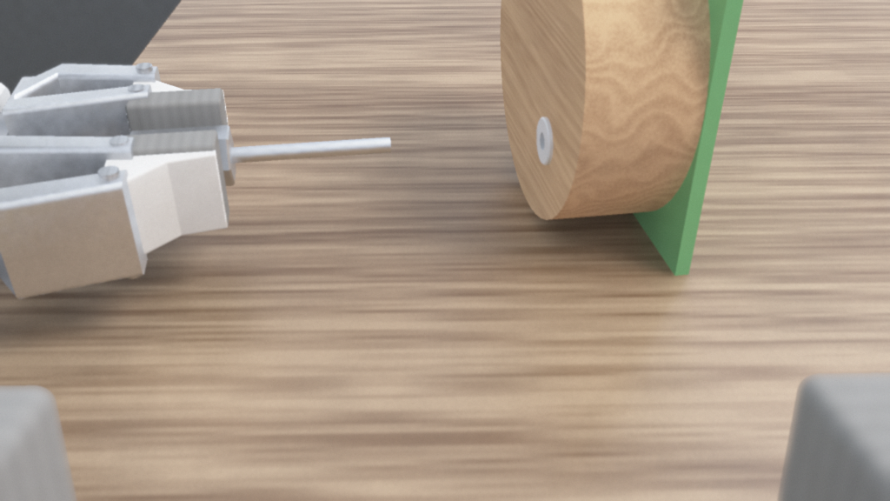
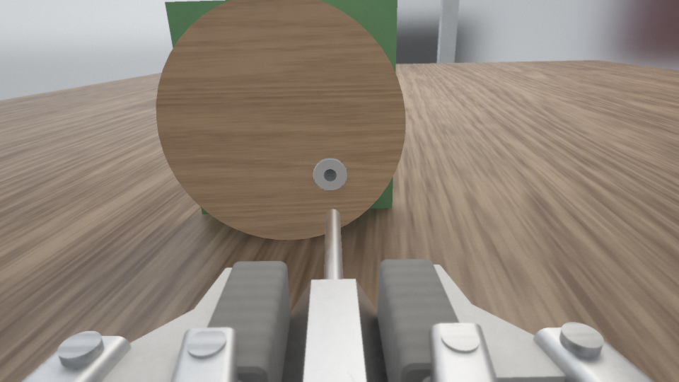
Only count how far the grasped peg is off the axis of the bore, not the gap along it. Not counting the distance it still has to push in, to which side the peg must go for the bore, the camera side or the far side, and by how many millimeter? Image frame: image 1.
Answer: To the far side, 1.9 mm.
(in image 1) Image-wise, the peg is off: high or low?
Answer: High
